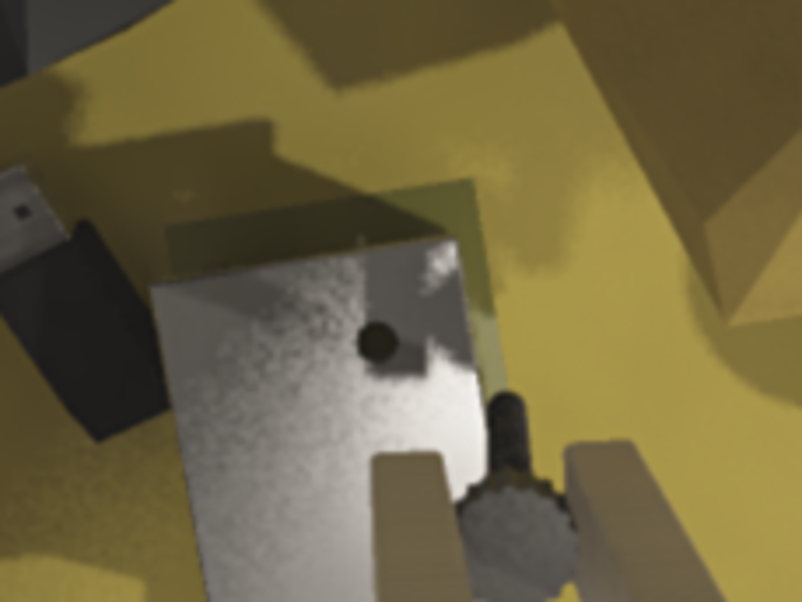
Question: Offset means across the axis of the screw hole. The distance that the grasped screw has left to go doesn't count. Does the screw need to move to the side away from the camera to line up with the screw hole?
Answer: No
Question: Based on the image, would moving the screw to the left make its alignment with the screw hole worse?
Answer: No
